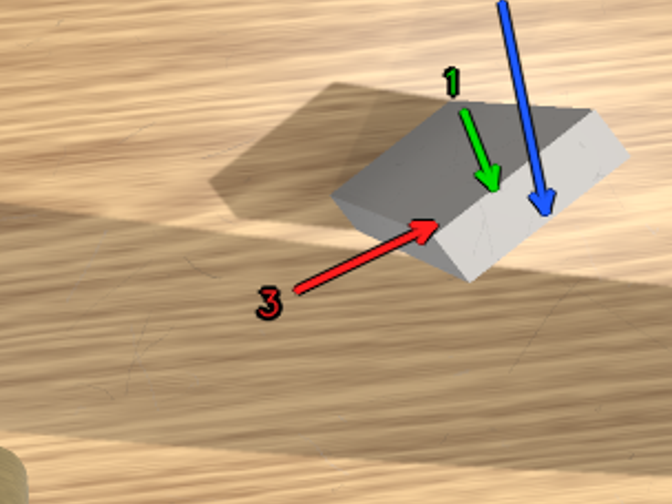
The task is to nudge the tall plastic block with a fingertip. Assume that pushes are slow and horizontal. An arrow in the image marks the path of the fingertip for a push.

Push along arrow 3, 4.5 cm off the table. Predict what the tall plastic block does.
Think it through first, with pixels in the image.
The push goes from (297, 290) to (432, 225).
In the image, it goes mostly right.
The center of mass is at (458, 178). Projected to the push's height, it's at (467, 180).
The push's line passes below the center of mass.
Pushing right, below the center of mass, turns it counterclockwise.
Answer: It slides, and turns counterclockwise by about 20° (seen from above).
